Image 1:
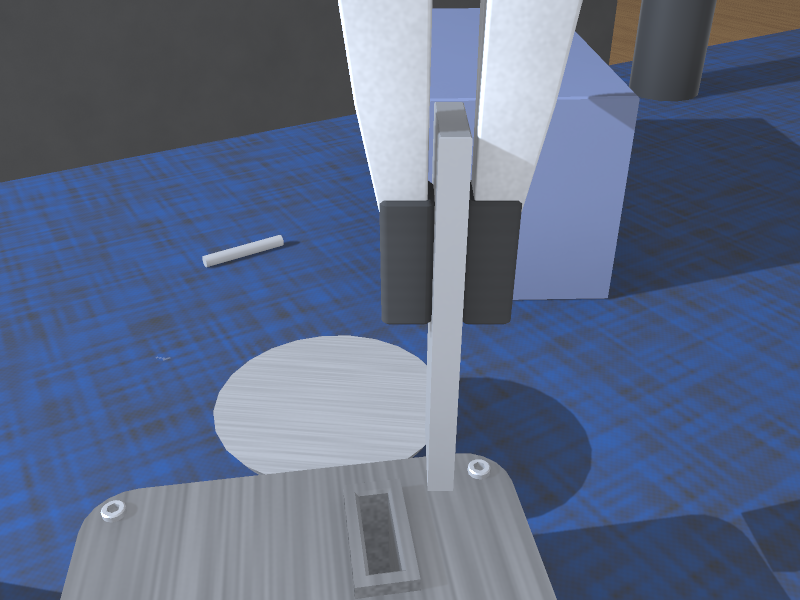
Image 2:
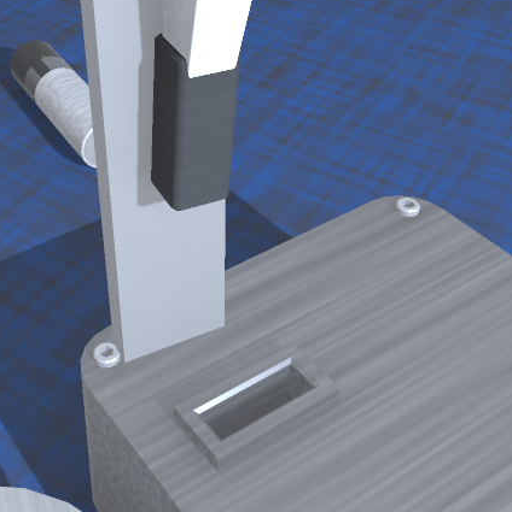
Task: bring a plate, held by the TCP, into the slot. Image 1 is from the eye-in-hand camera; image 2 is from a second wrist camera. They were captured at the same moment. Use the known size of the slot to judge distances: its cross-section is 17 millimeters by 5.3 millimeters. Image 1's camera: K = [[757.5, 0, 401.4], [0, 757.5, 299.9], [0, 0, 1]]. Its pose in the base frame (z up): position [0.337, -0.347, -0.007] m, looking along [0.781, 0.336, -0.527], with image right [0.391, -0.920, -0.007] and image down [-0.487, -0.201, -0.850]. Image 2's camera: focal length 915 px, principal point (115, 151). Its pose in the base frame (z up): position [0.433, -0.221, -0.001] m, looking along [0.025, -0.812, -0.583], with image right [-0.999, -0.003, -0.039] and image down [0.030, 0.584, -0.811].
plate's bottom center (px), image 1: (438, 458)
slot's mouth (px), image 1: (379, 529)
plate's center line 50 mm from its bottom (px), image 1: (449, 191)
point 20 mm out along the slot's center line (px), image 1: (376, 440)
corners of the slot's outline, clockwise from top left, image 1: (358, 494), (387, 490), (402, 568), (369, 572)
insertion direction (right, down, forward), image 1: [0.01, 0.85, 0.53]
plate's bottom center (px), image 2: (169, 335)
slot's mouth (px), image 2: (257, 397)
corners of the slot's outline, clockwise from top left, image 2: (199, 411), (291, 360), (314, 384), (221, 437)
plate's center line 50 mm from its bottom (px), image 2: (155, 32)
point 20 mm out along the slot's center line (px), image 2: (265, 299)
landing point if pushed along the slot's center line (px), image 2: (169, 368)
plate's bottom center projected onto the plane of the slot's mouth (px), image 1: (437, 488)

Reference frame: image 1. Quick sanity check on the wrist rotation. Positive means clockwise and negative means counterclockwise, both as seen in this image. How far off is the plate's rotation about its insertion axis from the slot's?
9°

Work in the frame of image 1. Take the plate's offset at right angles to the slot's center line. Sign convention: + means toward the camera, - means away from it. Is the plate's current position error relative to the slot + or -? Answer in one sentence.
The error is -.

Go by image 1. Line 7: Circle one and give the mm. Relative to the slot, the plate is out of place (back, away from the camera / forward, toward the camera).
Back, away from the camera, 9 mm

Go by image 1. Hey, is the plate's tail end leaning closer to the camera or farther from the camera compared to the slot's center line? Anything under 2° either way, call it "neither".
neither

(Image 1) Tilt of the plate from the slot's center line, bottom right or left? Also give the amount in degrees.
left, 1°

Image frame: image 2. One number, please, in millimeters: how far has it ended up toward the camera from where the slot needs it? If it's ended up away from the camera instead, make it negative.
-4 mm

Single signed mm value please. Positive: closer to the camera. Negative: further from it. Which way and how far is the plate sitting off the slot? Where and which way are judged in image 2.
-4
